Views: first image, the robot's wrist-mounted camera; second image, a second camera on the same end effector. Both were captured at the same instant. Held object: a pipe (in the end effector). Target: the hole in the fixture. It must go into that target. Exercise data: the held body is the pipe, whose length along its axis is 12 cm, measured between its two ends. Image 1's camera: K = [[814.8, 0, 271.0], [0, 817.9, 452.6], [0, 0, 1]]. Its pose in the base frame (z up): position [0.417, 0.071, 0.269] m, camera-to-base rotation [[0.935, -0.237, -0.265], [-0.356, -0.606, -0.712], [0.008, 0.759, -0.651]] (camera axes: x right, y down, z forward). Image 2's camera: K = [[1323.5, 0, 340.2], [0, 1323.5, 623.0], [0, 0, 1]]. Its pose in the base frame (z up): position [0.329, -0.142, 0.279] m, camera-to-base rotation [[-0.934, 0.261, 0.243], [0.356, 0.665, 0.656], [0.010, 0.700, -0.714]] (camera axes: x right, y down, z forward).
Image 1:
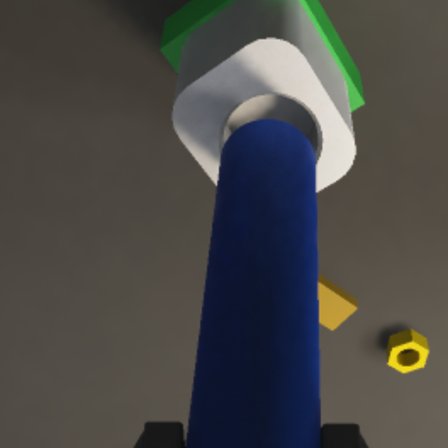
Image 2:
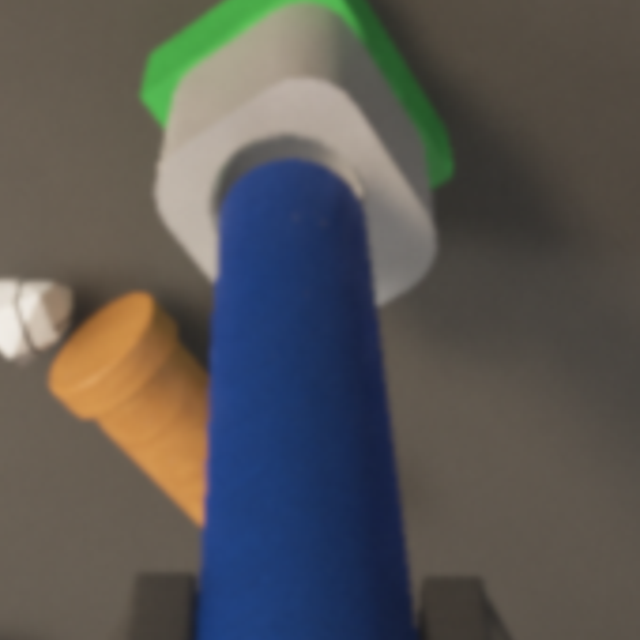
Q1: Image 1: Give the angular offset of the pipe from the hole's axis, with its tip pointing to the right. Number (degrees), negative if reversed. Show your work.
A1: Tip at [268, 164]
50 mm back along its center line: [262, 282]
If it were straight, that would be at [269, 279]
The difference has a component of 7.2 px to the left
At about 4.31 px/mm, that's 7.2 / 4.31 = 1.7 mm
Its tail end leans asin(1.7 / 50) = 2° that way, so its tip points to the right
Final answer: 2
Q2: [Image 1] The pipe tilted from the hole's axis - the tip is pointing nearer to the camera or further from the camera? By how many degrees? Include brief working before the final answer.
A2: If it were straight, the pipe would be seen about 30° from end-on
It's seen about 31° from end-on
Its tail end leans 31 - 30 = 1° further from the camera, so its tip points nearer to the camera
Final answer: 1° nearer
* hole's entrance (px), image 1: [270, 143]
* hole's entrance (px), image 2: [289, 210]
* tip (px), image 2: [293, 230]
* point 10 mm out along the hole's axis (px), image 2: [288, 237]
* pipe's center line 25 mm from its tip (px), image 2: [295, 303]
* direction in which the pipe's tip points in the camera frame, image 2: [-0.04, -0.69, 0.73]
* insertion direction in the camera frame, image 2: [-0.01, -0.70, 0.71]
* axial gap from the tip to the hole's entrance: 9.4 mm
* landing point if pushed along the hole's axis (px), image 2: [293, 205]
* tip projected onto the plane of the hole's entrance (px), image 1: [267, 146]
